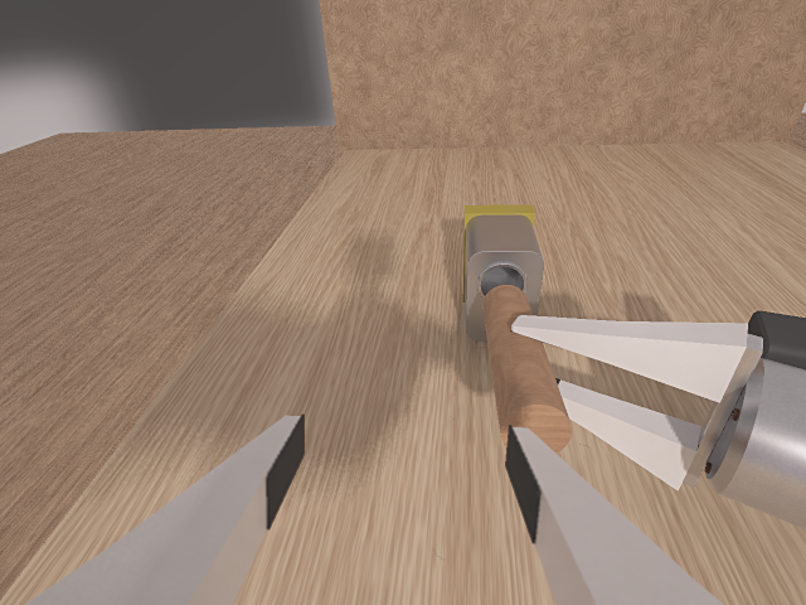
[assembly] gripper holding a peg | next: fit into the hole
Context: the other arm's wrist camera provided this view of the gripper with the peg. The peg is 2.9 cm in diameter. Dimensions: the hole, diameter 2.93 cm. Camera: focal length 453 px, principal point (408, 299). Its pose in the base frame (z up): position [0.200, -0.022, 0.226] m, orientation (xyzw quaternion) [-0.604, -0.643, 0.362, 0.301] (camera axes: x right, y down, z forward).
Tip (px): (505, 305)
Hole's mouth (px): (502, 285)
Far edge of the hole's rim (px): (504, 302)
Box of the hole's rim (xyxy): [480, 267, 524, 302]
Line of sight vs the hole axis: 33°
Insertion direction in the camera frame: [0.09, -0.56, 0.82]
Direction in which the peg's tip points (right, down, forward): [0.08, -0.43, 0.90]
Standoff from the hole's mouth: 22.0 mm
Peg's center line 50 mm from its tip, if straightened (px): (512, 356)
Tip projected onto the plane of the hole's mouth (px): (502, 286)
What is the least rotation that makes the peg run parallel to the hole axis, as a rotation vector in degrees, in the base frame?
[0, 8, -1]
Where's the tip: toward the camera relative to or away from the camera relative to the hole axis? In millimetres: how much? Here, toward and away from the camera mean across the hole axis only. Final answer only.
Away, 1.2 mm
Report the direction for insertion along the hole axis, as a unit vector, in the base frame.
[-1.00, 0.00, 0.00]
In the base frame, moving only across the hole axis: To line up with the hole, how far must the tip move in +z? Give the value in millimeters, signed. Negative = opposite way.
1.2
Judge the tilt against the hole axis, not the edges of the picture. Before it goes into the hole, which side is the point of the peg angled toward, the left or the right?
It's angled toward the left.
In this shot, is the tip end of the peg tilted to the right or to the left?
It's tilted to the left.
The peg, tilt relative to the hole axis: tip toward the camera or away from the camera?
Away
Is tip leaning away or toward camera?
away
